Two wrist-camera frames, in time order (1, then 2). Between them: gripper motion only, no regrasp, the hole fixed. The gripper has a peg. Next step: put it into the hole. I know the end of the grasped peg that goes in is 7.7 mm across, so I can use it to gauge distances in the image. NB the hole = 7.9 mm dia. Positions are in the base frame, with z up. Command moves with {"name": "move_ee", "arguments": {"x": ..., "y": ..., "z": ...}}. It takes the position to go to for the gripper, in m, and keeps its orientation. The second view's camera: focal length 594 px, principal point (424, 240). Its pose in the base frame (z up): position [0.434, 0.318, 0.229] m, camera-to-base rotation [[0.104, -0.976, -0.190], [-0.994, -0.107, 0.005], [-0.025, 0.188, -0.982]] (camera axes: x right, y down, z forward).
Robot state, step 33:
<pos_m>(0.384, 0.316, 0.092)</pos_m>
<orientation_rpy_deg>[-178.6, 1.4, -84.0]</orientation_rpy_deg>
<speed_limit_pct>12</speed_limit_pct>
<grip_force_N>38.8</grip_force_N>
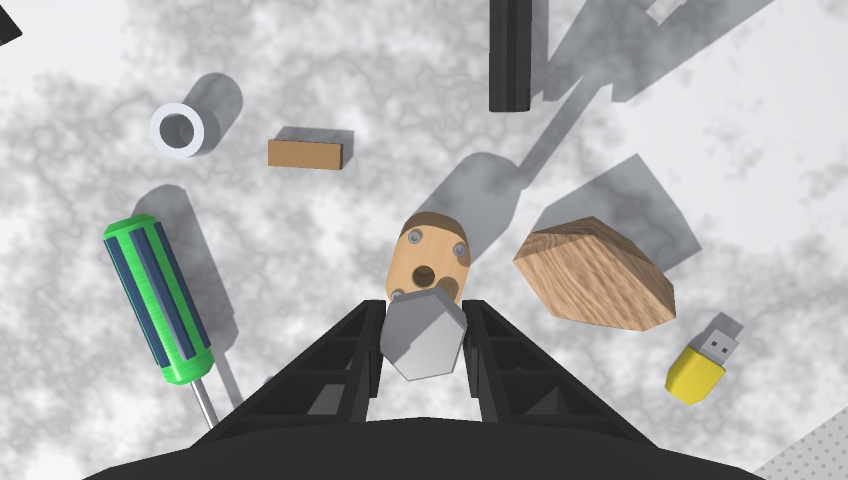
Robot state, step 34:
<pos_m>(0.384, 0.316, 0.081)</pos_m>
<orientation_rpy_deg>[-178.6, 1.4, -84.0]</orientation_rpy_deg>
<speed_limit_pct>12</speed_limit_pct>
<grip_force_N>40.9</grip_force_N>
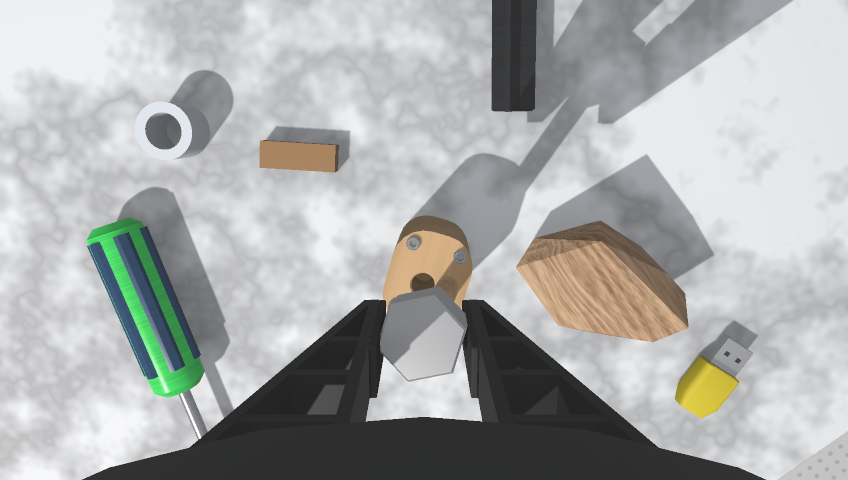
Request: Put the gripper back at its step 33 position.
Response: {"name": "move_ee", "arguments": {"x": 0.384, "y": 0.316, "z": 0.092}}
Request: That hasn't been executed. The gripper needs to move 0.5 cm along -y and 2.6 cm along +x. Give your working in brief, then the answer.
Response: Now at (0.384, 0.316, 0.081)
Move by (0.026, -0.005, 0.000)
x: 0.384 + 0.026 = 0.410
y: 0.316 - 0.005 = 0.311
z: 0.081 + 0.000 = 0.081
So: {"name": "move_ee", "arguments": {"x": 0.410, "y": 0.311, "z": 0.081}}
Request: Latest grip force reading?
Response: 40.9 N
